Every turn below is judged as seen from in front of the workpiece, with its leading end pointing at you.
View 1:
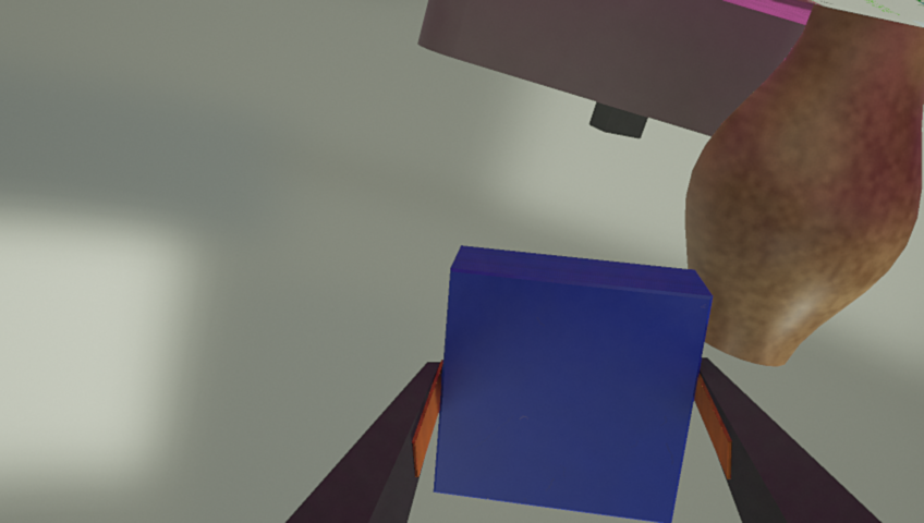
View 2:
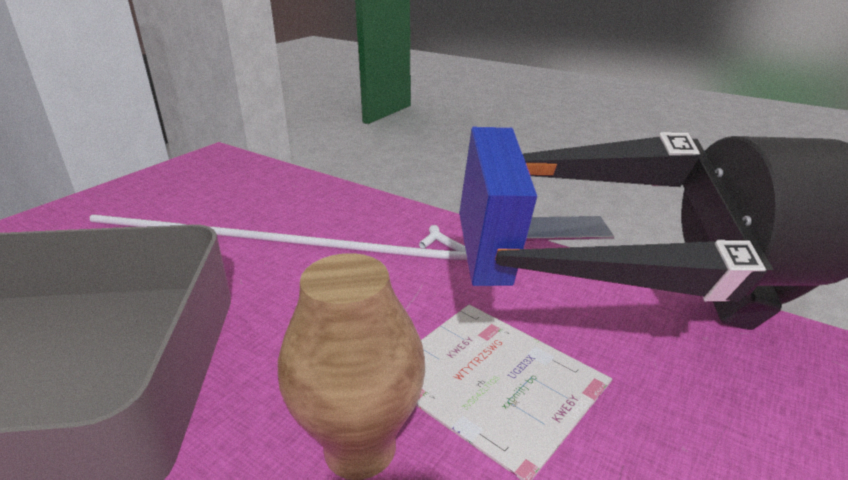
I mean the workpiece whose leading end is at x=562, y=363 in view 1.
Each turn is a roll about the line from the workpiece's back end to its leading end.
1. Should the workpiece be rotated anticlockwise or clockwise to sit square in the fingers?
clockwise
